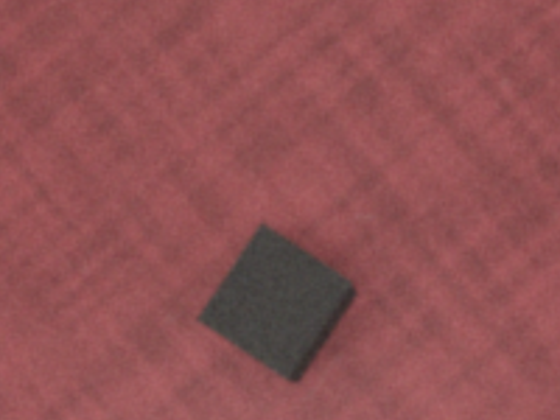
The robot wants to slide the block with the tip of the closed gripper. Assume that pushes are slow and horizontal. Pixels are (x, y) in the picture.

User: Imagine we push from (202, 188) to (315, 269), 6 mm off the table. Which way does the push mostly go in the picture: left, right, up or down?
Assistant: right

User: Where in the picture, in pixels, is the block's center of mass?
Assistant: (280, 306)

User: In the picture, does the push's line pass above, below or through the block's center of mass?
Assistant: Above it

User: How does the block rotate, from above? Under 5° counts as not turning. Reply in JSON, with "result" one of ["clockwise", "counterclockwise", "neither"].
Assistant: {"result": "clockwise"}
